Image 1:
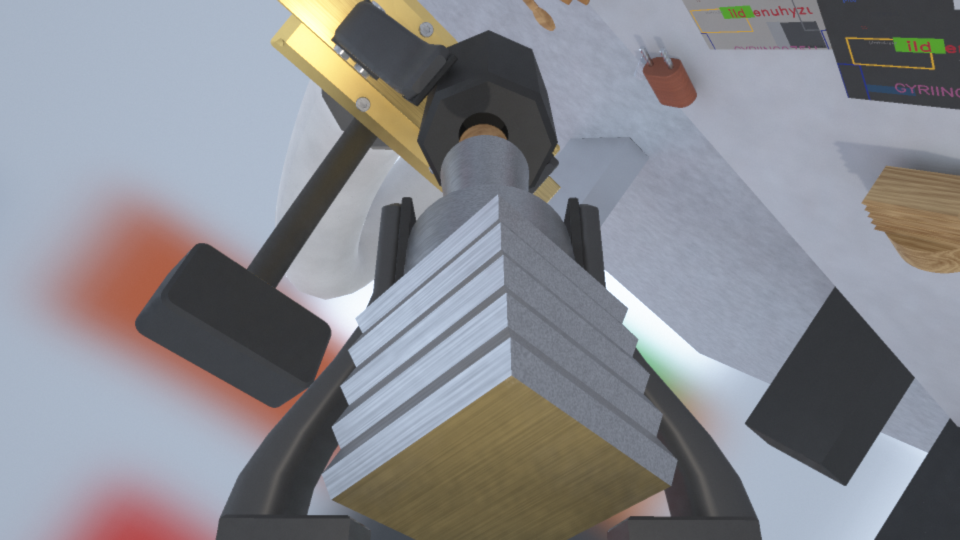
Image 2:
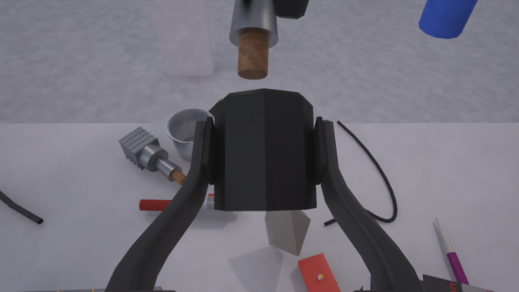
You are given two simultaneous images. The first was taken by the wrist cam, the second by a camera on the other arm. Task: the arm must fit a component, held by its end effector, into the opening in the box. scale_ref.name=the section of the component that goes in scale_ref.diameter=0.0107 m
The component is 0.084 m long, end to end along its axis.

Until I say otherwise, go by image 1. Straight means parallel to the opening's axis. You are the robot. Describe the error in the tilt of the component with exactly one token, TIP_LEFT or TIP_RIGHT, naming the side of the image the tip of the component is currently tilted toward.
TIP_LEFT

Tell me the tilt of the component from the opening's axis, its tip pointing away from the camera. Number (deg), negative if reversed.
-2

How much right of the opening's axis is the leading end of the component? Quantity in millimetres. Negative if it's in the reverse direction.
0

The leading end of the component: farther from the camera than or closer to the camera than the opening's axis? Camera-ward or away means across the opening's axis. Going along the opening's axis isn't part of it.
Closer

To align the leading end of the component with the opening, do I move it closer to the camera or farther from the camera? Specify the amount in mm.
Farther, 2 mm
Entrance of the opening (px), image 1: [483, 136]
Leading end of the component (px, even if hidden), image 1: [483, 146]
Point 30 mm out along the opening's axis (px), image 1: [481, 199]
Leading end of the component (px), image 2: [252, 74]
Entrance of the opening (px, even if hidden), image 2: [257, 102]
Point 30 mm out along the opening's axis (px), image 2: [256, 21]
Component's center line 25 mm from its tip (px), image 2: [254, 9]
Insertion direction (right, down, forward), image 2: [0.02, 0.99, -0.15]
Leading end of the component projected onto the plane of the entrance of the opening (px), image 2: [252, 104]
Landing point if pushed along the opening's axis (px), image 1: [483, 126]

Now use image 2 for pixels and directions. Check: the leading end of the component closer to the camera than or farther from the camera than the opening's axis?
Farther
